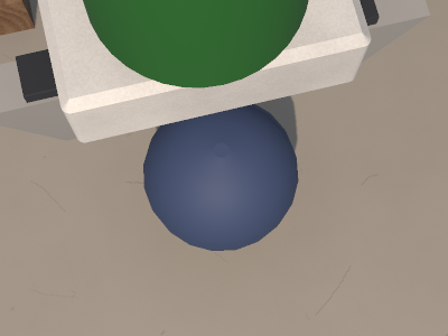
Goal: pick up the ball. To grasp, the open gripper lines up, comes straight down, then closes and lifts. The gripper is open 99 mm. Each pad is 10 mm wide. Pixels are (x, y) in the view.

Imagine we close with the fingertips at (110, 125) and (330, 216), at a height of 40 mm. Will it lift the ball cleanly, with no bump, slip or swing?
Yes
